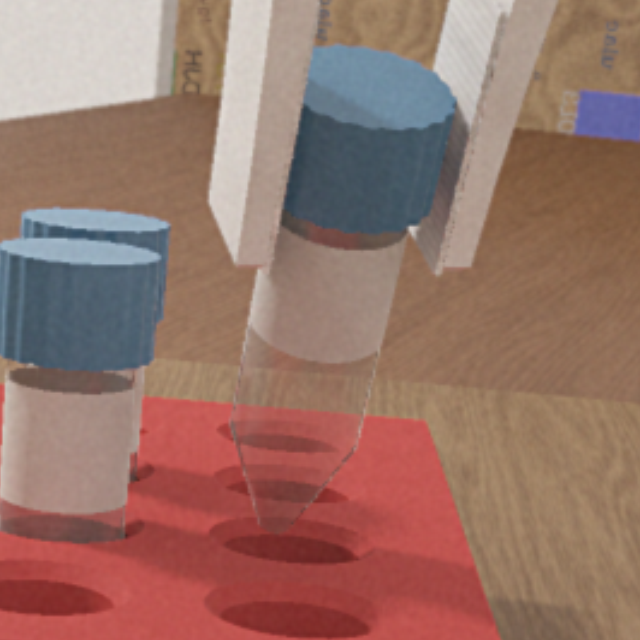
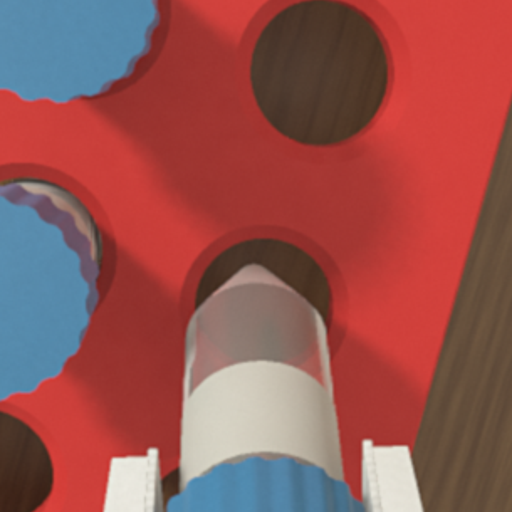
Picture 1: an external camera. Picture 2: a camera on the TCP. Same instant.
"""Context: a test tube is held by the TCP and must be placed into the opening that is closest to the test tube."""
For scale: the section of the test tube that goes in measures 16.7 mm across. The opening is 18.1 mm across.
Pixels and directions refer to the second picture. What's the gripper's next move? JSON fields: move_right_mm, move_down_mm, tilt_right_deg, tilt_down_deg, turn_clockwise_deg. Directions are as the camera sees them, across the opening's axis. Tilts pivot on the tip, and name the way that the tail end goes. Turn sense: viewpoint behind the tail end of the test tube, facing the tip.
{"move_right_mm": 1.3, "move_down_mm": 4.2, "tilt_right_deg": 1, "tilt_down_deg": -22, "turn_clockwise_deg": 0}
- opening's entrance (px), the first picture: (291,539)
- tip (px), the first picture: (274,523)
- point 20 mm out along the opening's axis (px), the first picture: (307,390)
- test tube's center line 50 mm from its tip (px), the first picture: (345,189)
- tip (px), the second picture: (253,278)
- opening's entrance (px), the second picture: (265,310)
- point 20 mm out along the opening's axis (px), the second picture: (272,340)
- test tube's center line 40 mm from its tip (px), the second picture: (261,476)
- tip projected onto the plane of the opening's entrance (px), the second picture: (253,277)
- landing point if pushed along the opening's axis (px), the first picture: (273,530)
